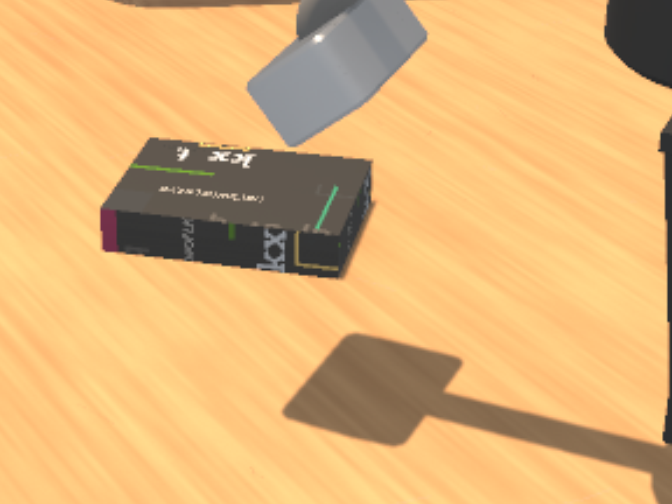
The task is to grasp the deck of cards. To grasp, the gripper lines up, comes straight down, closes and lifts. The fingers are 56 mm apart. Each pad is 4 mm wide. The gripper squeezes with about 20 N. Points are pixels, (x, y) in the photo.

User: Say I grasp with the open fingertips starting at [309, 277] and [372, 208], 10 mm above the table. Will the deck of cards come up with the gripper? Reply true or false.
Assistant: false
